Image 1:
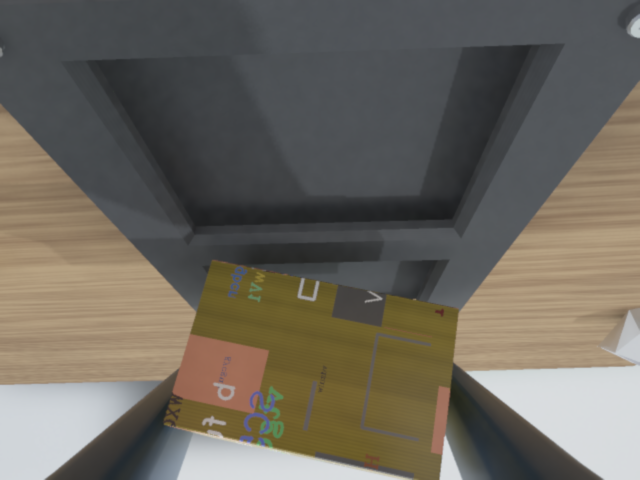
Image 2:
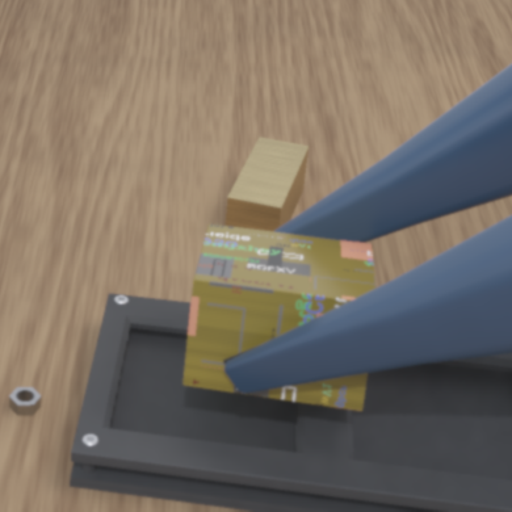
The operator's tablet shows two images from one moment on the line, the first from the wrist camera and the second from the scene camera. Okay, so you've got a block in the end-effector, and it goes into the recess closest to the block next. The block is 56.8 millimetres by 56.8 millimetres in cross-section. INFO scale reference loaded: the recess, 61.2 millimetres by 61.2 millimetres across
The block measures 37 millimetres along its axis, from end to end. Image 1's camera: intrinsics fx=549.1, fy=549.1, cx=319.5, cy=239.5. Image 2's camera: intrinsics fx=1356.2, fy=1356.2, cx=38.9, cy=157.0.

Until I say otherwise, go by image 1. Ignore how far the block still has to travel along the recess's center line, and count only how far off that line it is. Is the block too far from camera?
No

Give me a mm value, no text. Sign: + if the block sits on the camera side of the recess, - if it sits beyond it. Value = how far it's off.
22

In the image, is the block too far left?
No

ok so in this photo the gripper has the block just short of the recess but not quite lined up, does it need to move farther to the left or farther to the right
farther to the left

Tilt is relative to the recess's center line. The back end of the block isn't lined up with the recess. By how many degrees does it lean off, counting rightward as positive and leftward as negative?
-12.5°

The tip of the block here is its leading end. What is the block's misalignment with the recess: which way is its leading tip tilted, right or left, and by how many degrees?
Right, 12.5 degrees

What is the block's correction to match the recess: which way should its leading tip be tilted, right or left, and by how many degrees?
Left, 12.5 degrees
